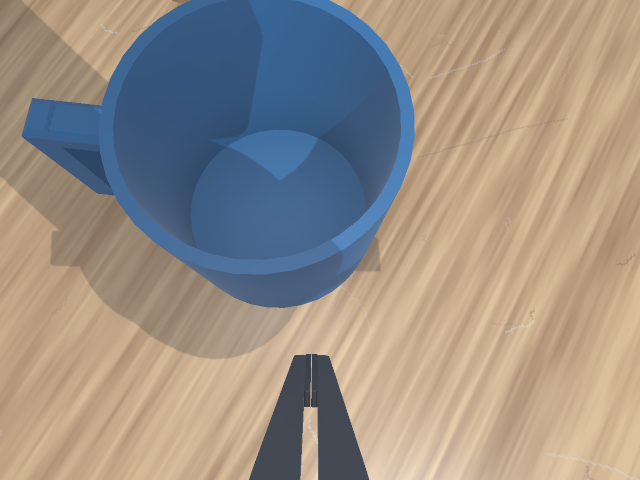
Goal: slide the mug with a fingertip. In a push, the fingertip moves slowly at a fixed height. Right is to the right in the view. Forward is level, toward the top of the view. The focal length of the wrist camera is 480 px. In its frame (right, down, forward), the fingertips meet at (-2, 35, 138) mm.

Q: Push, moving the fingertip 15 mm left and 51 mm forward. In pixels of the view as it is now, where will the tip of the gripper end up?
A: (263, 190)

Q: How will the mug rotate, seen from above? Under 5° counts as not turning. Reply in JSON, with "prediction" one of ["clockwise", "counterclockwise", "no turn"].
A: {"prediction": "no turn"}
